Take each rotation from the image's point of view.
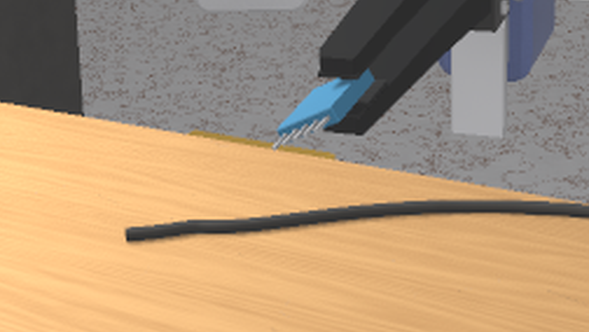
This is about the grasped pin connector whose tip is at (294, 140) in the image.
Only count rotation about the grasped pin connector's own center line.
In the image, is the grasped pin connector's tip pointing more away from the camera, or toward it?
Toward

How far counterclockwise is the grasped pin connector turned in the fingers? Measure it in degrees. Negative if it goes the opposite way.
28
